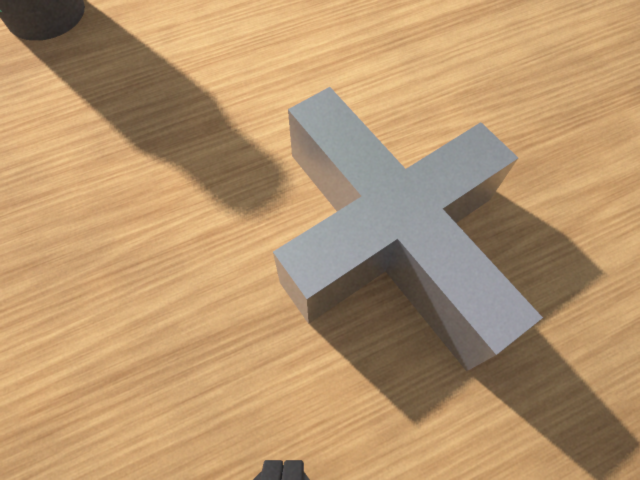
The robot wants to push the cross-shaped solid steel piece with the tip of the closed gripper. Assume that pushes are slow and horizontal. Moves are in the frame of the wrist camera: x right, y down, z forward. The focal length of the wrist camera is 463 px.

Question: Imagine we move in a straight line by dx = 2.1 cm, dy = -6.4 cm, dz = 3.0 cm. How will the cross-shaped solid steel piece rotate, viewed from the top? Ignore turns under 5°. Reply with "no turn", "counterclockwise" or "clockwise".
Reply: clockwise

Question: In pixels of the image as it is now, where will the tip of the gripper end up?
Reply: [349, 248]

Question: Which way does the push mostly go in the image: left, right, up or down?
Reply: up

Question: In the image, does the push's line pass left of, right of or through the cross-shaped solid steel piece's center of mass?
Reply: Left of it

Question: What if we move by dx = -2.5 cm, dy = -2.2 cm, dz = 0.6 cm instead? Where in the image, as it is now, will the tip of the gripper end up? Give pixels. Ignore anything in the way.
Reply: [204, 391]

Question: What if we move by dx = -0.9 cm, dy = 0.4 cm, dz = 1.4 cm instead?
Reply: [260, 463]
